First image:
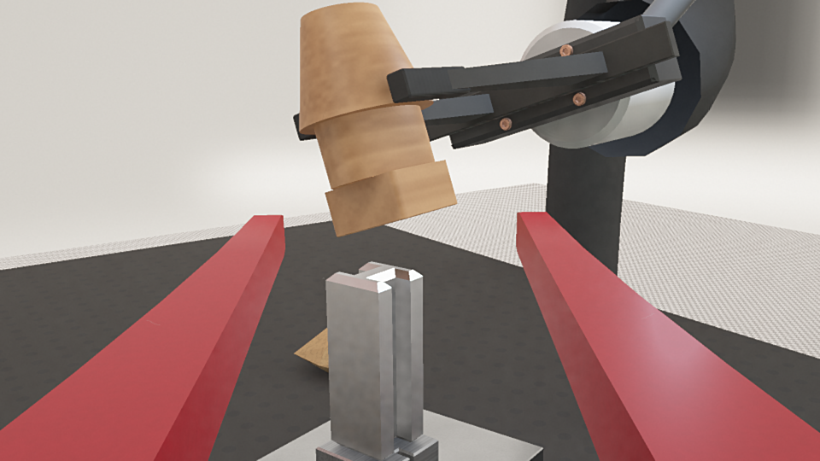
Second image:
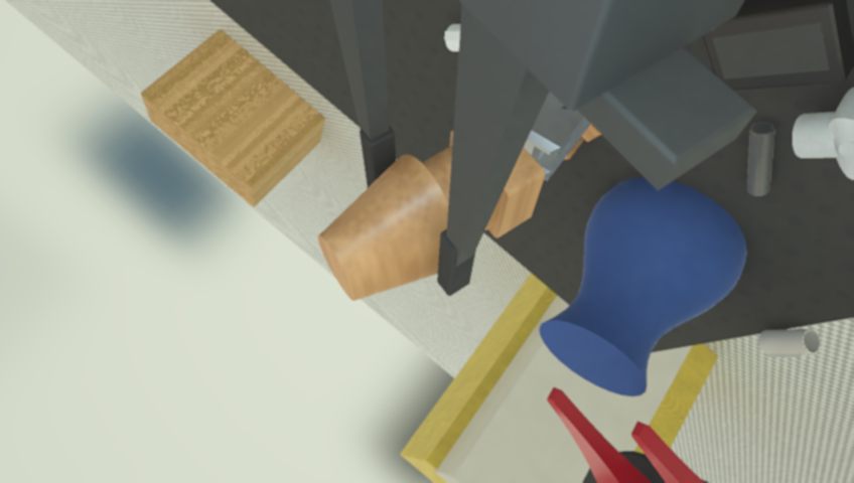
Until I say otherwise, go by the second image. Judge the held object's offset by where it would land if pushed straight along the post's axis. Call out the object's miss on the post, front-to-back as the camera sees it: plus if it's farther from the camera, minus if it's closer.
-9.8 mm
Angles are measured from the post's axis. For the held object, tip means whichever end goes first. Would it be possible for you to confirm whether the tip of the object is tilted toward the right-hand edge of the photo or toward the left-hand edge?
It is tilted toward the right-hand edge.
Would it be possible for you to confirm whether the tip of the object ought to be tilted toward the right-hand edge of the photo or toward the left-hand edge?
It ought to be tilted toward the left-hand edge.
